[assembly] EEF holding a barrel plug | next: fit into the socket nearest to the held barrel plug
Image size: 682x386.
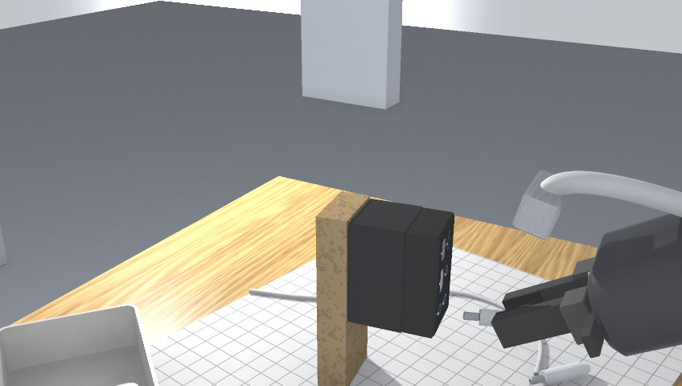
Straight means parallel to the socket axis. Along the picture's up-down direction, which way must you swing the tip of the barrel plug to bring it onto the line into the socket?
Upward
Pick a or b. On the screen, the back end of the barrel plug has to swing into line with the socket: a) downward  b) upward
a
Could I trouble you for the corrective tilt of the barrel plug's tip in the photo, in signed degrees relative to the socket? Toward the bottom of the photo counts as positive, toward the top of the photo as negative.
-7°
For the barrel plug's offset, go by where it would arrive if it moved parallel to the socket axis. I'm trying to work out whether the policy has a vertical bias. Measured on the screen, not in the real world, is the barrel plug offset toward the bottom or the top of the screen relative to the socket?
Bottom
